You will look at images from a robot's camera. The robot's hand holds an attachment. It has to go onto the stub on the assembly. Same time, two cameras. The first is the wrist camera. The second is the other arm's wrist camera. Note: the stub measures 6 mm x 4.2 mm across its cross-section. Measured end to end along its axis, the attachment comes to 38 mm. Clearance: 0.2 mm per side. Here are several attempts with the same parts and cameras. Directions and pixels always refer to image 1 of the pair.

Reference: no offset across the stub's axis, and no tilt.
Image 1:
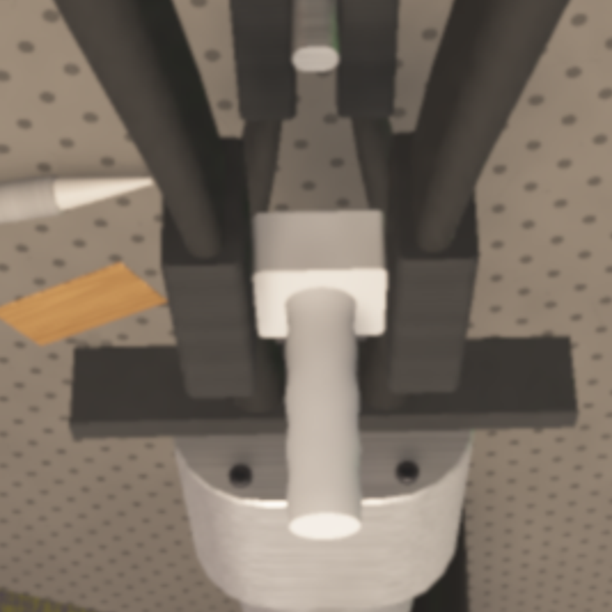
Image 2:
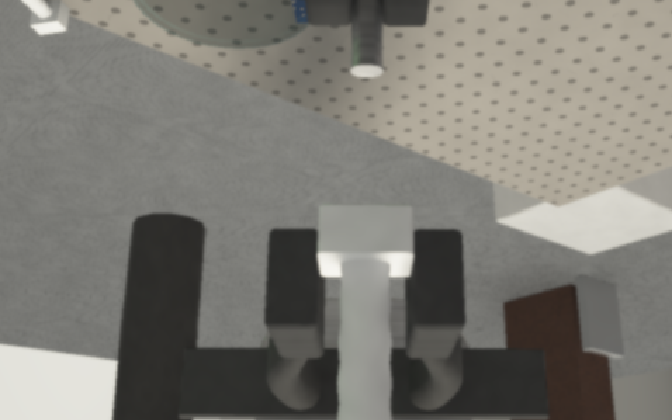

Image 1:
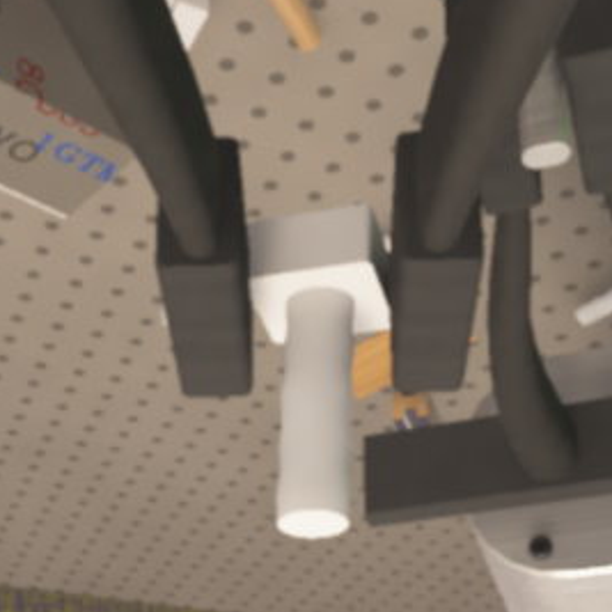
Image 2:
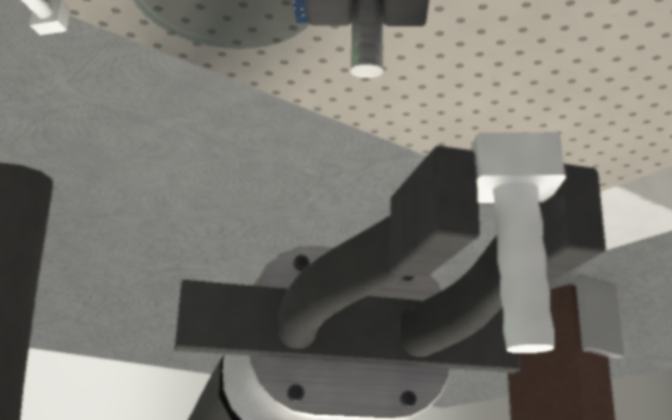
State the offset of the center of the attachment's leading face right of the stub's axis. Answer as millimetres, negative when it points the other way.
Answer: -28.1
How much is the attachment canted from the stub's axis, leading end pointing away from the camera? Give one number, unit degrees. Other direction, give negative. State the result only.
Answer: 1.1
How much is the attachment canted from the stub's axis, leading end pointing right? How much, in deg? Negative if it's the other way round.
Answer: 2.0
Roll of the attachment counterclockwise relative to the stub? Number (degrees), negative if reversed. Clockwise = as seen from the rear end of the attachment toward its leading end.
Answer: -1.8
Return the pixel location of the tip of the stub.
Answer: [546, 155]
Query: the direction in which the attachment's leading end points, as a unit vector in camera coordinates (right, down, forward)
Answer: [0.03, -0.93, 0.37]

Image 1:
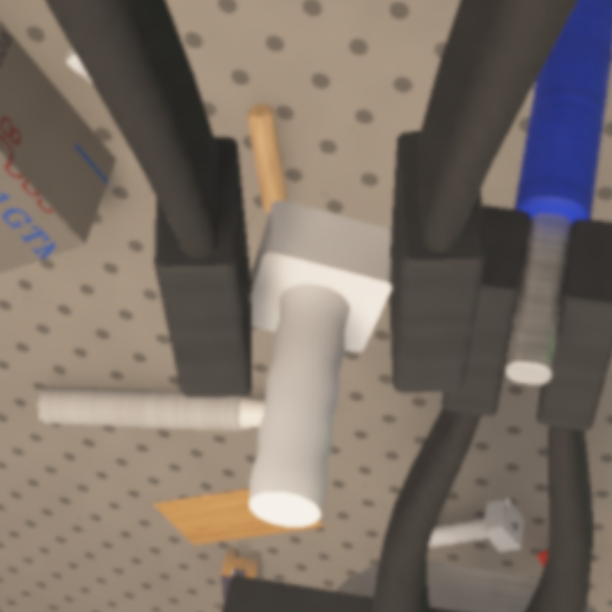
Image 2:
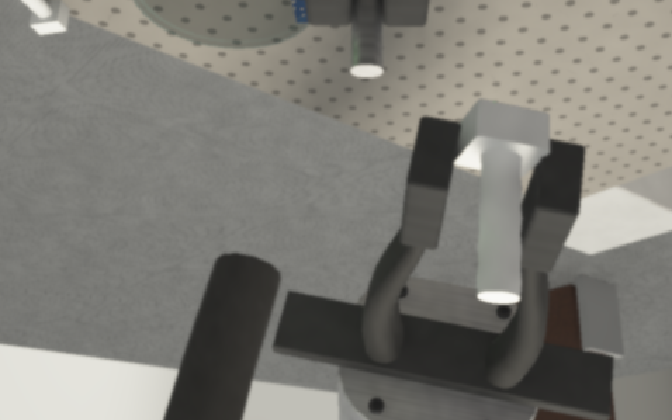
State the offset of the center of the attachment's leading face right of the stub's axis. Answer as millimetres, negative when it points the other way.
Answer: -28.9
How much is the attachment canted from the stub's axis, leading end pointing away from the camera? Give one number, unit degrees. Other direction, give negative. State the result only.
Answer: -1.9
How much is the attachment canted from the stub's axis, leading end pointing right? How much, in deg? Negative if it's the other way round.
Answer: -4.5
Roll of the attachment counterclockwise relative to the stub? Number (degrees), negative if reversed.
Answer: -14.6
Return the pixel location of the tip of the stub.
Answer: [528, 373]
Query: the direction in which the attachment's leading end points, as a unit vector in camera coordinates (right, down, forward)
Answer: [0.12, -0.88, 0.46]
